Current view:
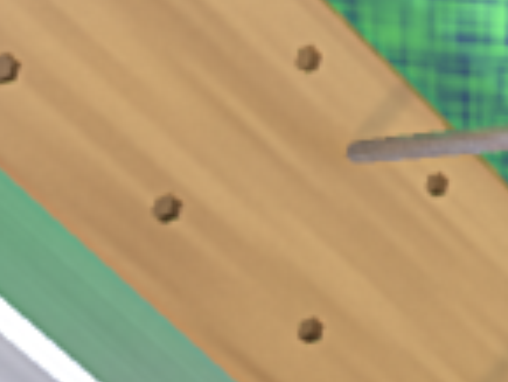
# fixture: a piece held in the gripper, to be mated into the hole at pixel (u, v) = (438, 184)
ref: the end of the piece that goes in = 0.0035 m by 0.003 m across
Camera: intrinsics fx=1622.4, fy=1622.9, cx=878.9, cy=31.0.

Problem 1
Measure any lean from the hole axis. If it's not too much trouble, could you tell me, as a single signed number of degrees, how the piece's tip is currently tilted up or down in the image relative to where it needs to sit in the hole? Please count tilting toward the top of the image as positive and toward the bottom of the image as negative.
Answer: -10.1°
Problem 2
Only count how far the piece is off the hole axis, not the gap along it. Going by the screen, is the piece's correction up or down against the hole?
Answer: The correction is down on the screen.
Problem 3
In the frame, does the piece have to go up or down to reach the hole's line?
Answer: It has to go down in the frame.
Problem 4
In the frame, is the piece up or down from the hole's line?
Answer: It's up from the line in the frame.
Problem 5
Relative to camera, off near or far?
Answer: Near
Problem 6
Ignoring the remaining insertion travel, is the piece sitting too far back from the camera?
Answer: No.
